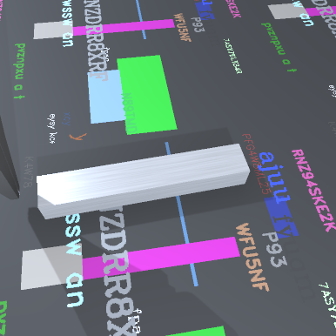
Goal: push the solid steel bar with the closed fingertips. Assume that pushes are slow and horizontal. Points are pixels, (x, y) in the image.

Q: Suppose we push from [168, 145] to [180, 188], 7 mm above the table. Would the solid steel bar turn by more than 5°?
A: Yes.

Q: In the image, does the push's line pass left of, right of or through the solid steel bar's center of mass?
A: Right of it

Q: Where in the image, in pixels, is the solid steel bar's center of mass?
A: [145, 180]

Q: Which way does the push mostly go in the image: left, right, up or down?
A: down
